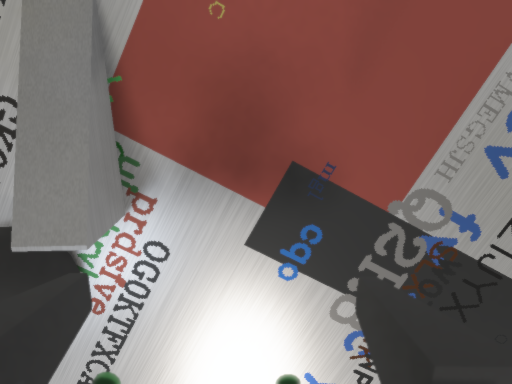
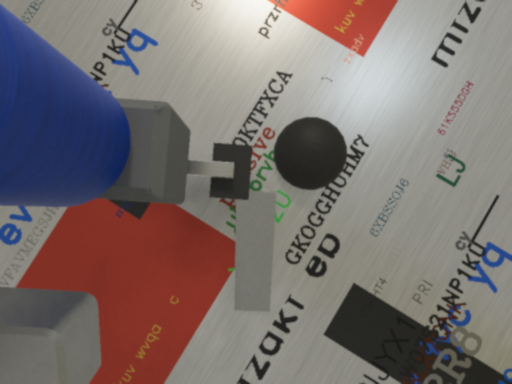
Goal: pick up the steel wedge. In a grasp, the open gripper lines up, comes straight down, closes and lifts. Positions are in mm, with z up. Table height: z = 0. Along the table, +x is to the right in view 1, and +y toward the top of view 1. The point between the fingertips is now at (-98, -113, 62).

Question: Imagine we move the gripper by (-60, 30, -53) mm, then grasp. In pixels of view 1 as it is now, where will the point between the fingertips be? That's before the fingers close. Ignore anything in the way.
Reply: (107, 176)

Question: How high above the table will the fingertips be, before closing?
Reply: 9 mm

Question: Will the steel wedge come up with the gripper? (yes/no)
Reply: yes
